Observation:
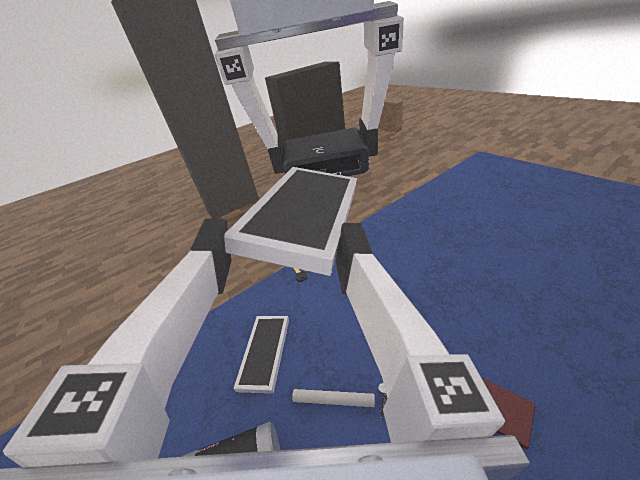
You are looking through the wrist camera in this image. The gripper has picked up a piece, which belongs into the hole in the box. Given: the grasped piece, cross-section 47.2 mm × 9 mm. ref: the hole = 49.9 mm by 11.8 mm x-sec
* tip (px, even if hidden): (324, 178)
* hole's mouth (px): (327, 167)
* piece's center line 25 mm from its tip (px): (316, 190)
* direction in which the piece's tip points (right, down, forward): [0.20, -0.50, 0.84]
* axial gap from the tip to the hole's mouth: 11.5 mm
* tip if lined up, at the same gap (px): (329, 175)
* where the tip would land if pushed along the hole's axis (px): (322, 170)
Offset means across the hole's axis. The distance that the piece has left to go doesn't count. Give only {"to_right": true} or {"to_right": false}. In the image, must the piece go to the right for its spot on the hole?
{"to_right": true}
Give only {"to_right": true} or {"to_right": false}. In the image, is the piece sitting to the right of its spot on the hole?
{"to_right": false}
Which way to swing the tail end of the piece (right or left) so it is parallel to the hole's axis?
right
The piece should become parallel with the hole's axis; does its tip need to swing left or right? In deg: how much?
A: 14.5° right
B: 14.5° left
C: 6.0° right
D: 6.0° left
B
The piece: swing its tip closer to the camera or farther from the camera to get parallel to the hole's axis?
closer
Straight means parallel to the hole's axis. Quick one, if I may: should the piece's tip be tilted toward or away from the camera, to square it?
Toward
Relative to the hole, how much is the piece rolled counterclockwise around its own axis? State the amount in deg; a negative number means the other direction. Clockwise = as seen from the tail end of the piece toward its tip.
-14.1
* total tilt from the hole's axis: 21.9°
